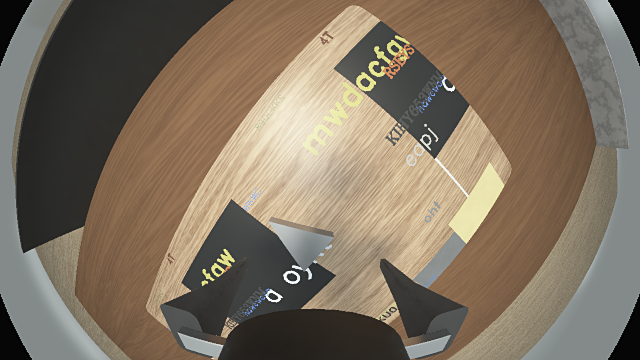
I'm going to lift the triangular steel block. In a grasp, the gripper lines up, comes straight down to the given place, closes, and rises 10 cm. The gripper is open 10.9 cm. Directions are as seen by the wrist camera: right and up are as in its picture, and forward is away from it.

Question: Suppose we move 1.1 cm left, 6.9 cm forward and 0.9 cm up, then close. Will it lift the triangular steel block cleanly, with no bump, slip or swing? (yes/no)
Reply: yes

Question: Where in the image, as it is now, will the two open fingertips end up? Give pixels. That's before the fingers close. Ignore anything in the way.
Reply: (258, 231) and (354, 233)

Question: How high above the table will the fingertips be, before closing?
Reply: 0.6 cm
